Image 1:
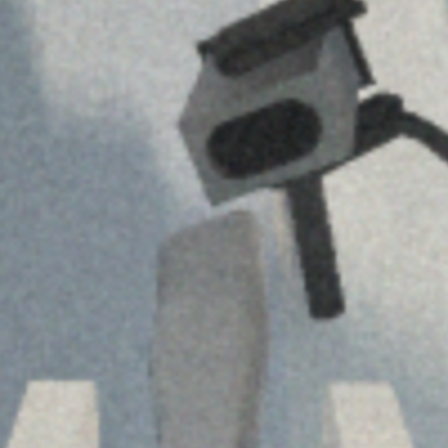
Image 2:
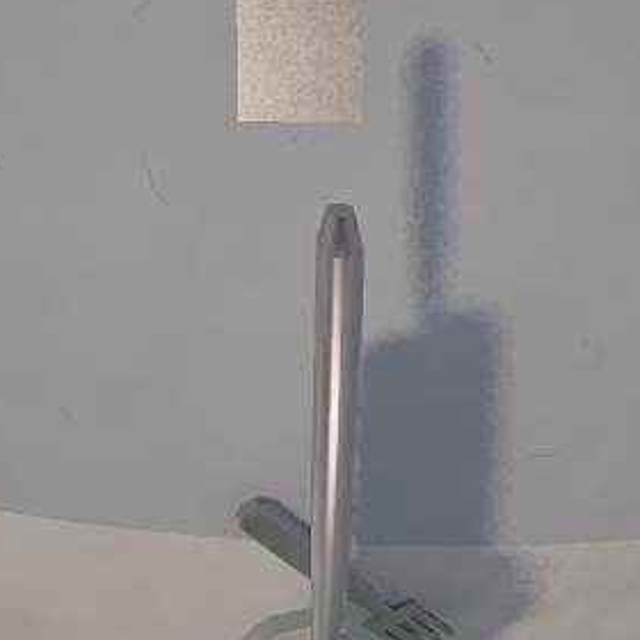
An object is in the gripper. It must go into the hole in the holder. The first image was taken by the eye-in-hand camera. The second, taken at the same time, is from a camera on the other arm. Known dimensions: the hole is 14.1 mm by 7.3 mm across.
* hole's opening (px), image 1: (263, 140)
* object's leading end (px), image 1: (210, 232)
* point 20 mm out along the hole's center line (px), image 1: (248, 192)
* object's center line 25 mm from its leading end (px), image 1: (210, 302)
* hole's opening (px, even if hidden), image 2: (300, 103)
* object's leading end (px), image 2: (340, 209)
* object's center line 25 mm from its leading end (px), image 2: (334, 413)
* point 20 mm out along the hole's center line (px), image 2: (298, 290)
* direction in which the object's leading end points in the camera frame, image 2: [0.01, -0.99, -0.17]
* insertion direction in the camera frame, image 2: [0.01, -0.96, -0.28]
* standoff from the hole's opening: 13.4 mm
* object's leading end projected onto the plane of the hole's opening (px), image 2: (343, 91)
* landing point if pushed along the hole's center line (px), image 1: (222, 196)
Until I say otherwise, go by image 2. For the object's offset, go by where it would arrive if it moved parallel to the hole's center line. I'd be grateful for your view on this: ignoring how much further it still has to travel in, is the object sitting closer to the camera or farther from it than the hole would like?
farther
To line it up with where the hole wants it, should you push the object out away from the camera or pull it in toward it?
Pull in
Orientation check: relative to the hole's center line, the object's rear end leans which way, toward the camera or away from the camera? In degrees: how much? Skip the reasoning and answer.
toward, 7°
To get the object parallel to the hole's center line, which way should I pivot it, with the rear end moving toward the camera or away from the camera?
away
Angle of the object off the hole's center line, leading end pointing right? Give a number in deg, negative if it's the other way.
0
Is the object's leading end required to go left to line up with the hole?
yes
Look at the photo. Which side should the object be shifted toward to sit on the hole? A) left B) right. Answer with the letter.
A
